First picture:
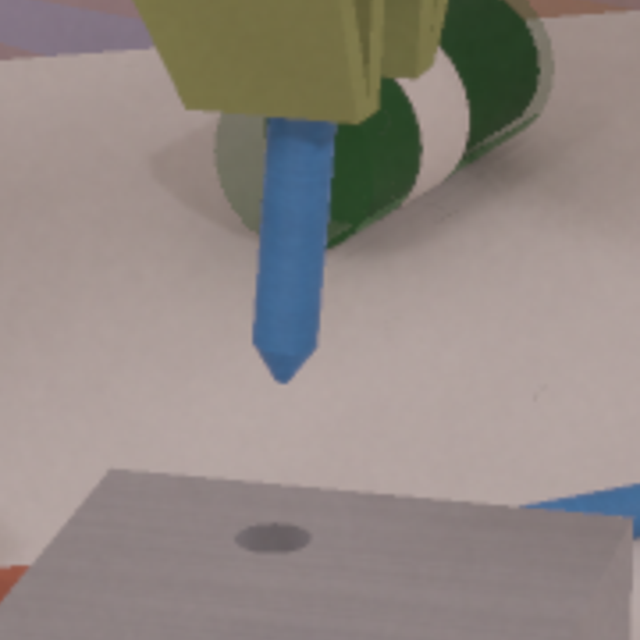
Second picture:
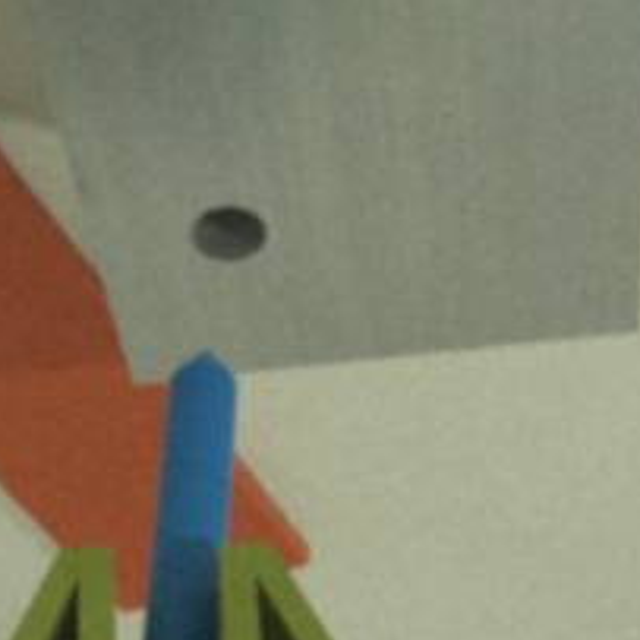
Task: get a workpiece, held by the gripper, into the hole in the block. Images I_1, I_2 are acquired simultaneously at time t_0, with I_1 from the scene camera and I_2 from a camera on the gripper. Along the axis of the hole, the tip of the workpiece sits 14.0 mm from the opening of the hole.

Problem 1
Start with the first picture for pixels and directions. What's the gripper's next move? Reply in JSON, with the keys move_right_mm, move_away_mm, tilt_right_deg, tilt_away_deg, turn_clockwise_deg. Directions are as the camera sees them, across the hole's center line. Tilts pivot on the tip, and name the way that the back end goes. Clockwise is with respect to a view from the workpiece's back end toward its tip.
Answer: {"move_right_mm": -1.0, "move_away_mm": -1.6, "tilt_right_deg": -5, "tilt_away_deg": -1, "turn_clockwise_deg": 0}
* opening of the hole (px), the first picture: (273, 538)
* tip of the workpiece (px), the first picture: (282, 381)
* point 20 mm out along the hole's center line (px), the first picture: (269, 322)
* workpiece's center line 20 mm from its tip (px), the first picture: (299, 156)
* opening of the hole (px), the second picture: (228, 234)
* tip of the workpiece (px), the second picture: (206, 356)
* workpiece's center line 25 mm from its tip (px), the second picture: (184, 595)
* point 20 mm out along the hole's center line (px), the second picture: (228, 414)
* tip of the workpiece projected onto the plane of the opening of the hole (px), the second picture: (207, 232)
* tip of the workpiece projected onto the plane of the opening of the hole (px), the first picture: (284, 531)
